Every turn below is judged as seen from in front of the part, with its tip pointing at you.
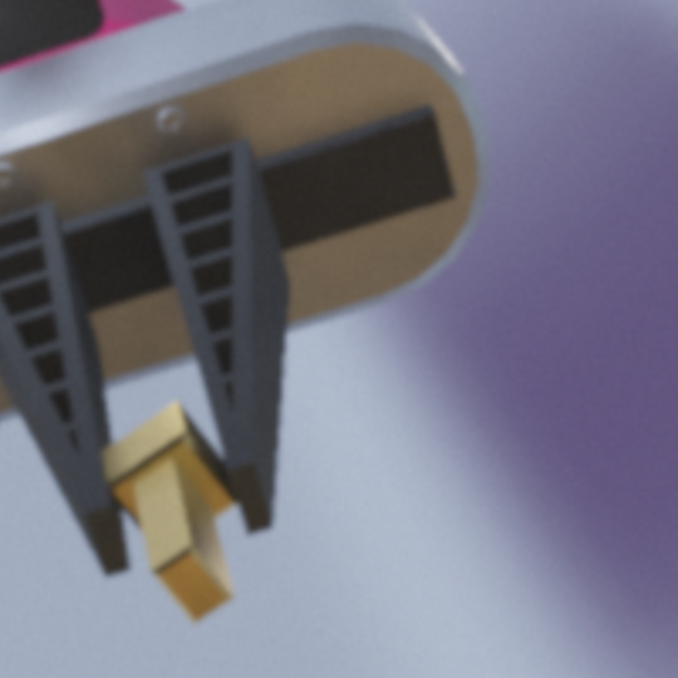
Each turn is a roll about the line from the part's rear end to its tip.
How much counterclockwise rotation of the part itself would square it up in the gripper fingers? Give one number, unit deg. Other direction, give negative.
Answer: -19
